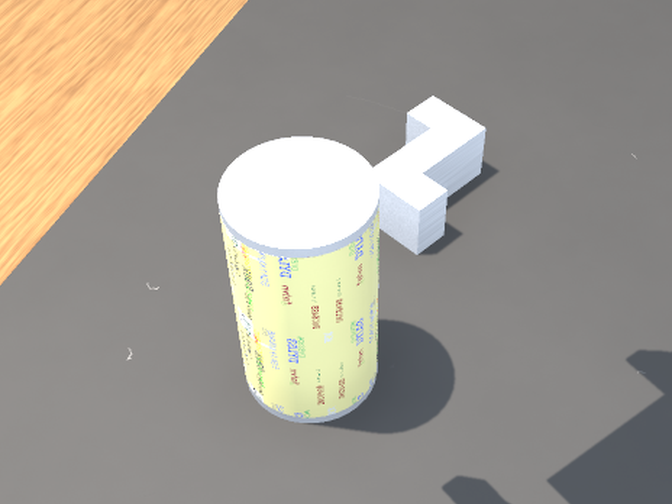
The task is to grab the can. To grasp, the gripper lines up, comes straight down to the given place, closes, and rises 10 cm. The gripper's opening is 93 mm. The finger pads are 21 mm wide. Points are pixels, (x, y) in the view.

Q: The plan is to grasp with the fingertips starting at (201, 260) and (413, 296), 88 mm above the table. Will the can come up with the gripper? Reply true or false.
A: true
